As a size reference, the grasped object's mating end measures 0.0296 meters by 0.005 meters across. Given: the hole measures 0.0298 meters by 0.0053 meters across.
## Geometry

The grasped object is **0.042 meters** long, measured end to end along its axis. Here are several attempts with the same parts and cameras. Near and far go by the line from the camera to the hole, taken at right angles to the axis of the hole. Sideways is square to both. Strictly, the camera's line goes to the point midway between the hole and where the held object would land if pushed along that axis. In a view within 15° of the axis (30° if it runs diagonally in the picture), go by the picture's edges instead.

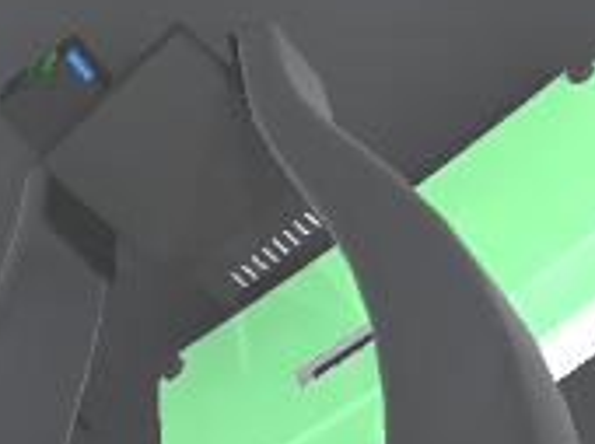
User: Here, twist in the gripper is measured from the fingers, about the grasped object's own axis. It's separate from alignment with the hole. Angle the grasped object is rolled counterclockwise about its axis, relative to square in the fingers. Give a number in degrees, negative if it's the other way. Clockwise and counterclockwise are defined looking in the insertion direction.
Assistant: -1
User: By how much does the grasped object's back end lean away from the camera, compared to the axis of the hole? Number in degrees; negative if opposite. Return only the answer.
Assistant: 8
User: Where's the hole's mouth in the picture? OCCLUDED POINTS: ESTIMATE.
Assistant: x=362, y=336
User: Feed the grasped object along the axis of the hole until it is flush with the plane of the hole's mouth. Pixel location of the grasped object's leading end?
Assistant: x=356, y=322

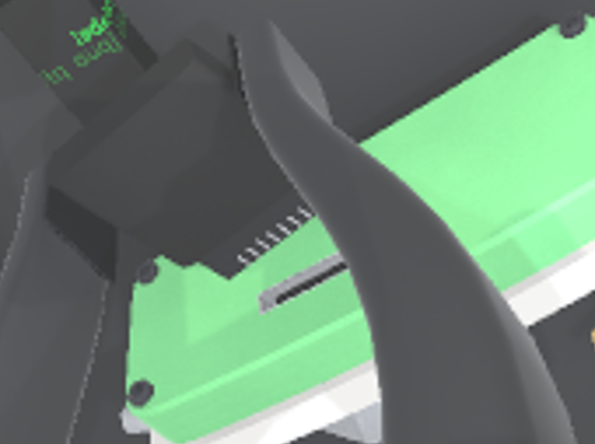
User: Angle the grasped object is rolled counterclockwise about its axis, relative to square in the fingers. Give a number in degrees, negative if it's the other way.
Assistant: 0
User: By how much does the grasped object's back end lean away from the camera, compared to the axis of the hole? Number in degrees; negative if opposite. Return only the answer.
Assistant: -4
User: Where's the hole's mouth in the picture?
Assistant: x=325, y=270
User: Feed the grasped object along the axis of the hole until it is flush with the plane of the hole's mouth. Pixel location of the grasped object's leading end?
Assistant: x=316, y=262

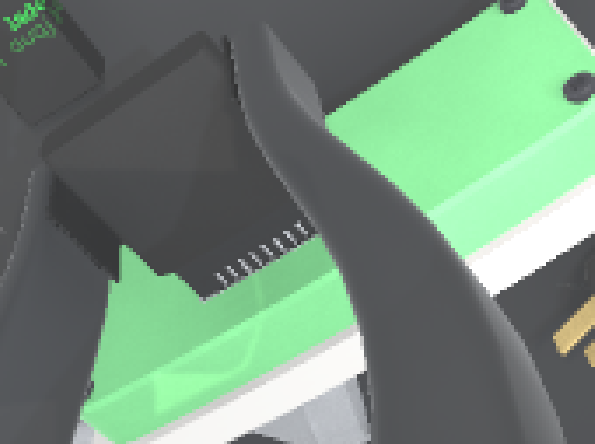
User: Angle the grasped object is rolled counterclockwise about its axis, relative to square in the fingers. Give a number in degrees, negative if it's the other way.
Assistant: 1
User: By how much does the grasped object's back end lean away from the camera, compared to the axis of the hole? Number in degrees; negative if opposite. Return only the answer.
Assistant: 0
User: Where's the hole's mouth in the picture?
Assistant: x=267, y=254
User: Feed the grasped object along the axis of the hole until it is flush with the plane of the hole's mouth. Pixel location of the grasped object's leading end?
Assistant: x=267, y=253

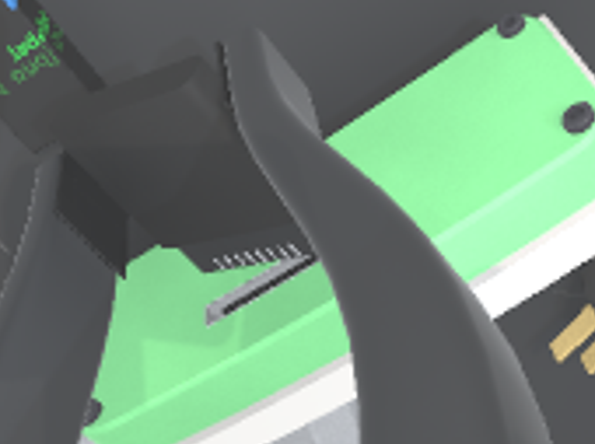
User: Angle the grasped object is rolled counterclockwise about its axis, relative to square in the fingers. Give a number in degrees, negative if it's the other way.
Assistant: -28
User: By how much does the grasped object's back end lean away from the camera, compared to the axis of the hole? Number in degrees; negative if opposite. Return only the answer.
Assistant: 1
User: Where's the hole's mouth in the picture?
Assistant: x=270, y=279
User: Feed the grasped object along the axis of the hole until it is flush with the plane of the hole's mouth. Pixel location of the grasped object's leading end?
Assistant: x=283, y=270

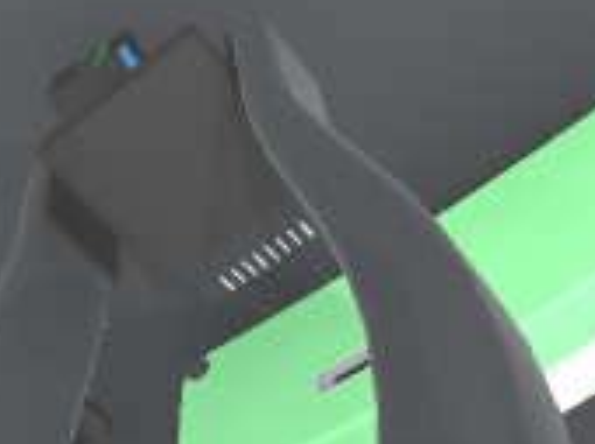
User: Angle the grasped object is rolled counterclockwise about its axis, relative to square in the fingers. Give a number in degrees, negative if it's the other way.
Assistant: 0
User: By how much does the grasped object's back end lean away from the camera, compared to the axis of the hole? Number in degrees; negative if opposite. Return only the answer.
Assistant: 1
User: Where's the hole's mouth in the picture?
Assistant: x=385, y=347
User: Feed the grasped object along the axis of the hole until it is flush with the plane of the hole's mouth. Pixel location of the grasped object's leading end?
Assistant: x=355, y=349

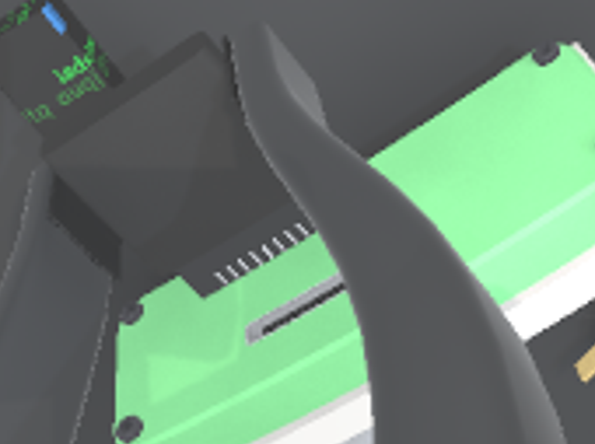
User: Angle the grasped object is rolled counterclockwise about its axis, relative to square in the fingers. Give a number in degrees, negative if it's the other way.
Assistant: 0
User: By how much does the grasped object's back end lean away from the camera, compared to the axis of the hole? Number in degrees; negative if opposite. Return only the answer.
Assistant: 0
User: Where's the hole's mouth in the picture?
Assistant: x=311, y=299
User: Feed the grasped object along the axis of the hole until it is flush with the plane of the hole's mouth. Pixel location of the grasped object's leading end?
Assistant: x=311, y=299

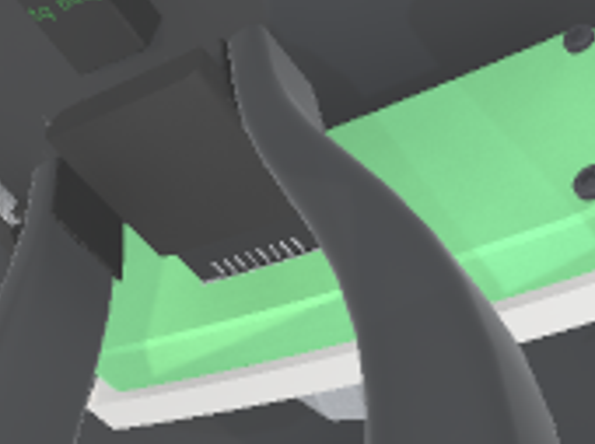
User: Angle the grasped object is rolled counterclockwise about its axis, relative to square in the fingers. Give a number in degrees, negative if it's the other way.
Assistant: -20
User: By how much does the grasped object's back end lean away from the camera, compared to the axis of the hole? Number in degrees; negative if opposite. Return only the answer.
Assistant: 0
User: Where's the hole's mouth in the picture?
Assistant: x=267, y=254
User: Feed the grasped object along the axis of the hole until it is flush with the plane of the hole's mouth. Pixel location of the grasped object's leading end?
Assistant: x=267, y=254

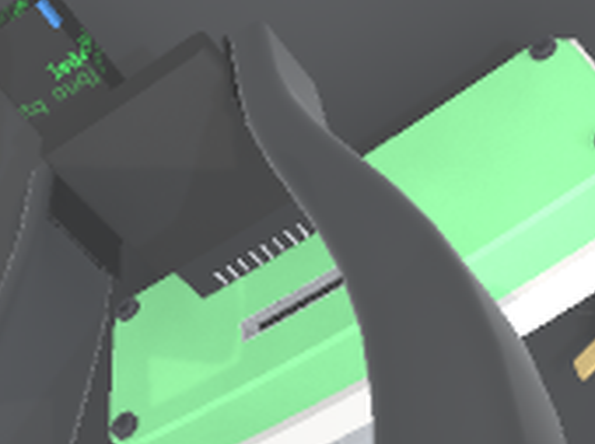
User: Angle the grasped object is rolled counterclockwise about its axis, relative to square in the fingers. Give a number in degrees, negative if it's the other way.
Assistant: 0
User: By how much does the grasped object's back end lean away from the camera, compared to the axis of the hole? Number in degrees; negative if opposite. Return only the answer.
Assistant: 0
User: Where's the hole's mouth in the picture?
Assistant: x=307, y=295
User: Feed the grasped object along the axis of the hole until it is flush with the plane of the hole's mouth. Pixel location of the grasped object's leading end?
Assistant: x=307, y=295
